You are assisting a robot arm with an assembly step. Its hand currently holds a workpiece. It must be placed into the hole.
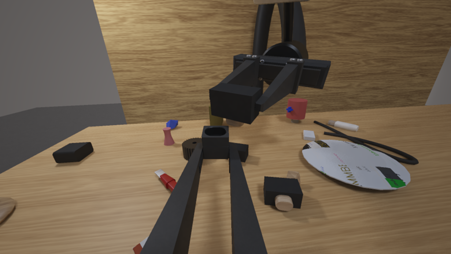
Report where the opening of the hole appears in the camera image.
x=215, y=131

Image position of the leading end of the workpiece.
x=235, y=122

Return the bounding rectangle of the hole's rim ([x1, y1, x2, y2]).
[205, 126, 226, 135]

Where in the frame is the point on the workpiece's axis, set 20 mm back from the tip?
x=235, y=101

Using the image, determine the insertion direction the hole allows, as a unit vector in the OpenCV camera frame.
[0.00, 0.85, 0.53]

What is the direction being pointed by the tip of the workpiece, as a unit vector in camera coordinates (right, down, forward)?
[0.04, 0.85, 0.53]

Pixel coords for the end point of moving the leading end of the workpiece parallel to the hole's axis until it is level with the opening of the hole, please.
x=235, y=123

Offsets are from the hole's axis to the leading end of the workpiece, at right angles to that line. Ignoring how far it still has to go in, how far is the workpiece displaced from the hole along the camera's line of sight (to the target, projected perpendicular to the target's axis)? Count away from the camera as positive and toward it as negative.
+11.9 mm

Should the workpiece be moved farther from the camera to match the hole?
No

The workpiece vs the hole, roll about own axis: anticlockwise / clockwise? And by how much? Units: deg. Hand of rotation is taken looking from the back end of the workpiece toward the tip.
30° clockwise

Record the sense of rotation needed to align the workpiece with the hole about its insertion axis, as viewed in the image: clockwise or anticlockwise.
anticlockwise

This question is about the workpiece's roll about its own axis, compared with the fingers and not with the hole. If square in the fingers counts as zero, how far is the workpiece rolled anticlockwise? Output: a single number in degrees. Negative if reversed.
0

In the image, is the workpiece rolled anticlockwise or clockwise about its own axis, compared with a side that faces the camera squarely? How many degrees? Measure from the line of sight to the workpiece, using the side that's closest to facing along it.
27° clockwise
